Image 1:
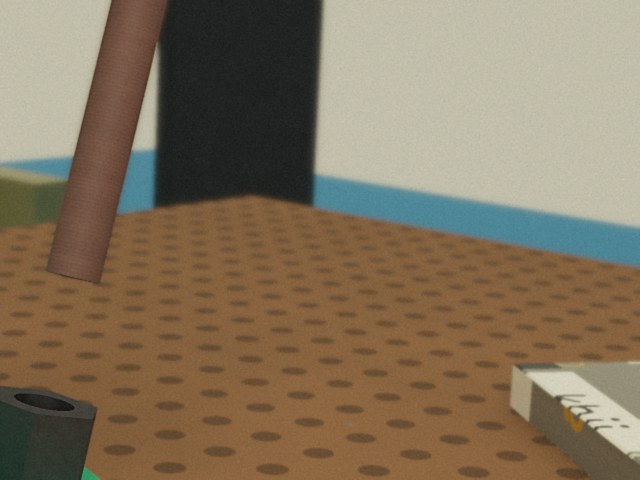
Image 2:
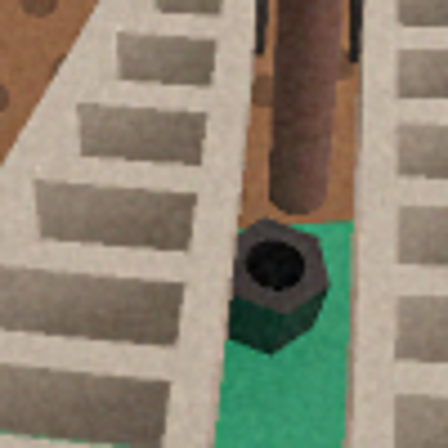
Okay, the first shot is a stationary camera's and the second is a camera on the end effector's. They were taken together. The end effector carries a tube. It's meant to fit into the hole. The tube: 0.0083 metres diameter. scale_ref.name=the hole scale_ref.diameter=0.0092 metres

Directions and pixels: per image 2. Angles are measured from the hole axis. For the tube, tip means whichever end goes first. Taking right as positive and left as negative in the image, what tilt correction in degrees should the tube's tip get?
-8°
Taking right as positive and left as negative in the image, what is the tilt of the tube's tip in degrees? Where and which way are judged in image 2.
8°
